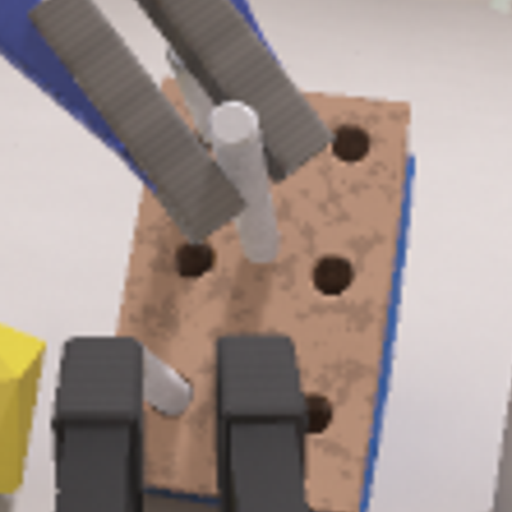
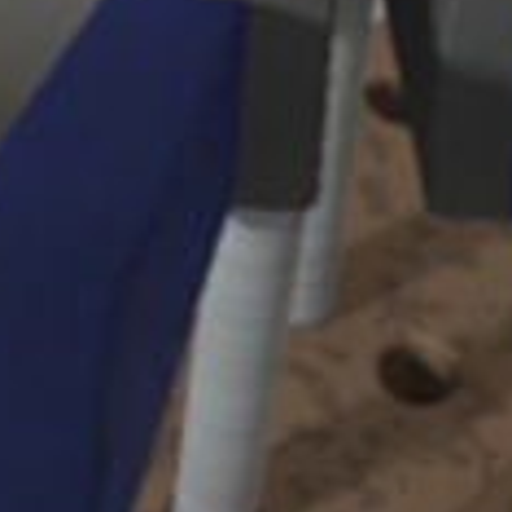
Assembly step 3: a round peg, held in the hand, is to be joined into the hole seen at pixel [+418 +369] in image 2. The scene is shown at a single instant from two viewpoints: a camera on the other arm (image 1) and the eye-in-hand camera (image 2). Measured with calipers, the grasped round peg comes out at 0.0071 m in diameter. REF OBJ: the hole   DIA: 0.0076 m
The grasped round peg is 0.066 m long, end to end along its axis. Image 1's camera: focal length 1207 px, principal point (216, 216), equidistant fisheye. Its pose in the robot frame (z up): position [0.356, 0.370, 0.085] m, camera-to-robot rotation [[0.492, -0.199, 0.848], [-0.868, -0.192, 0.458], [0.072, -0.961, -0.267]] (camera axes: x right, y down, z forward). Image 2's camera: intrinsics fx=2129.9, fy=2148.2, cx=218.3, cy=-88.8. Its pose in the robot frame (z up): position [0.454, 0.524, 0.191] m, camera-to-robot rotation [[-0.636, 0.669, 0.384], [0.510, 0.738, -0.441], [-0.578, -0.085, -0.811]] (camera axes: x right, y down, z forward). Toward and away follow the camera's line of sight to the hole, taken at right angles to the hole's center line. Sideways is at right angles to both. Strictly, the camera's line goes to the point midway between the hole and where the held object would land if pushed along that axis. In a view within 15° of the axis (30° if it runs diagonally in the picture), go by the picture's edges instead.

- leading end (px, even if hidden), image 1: (261, 246)
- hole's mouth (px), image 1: (194, 258)
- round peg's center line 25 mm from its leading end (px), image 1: (252, 209)
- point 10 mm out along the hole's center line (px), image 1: (186, 245)
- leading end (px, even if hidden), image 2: (297, 302)
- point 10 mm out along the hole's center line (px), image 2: (435, 295)
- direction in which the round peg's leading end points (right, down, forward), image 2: [-0.06, 0.80, 0.59]
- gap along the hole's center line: 0.8 mm
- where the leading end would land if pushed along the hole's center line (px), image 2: (296, 308)
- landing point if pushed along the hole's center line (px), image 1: (261, 247)

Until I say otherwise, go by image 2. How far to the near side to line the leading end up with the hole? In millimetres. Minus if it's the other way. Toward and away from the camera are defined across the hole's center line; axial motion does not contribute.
4.2

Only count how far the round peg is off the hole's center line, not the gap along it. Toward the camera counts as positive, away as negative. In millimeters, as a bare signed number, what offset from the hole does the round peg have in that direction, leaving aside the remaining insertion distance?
-4.2

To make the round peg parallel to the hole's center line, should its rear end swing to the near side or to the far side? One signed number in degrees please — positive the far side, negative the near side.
-1

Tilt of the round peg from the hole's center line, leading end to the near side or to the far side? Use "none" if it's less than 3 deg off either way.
none
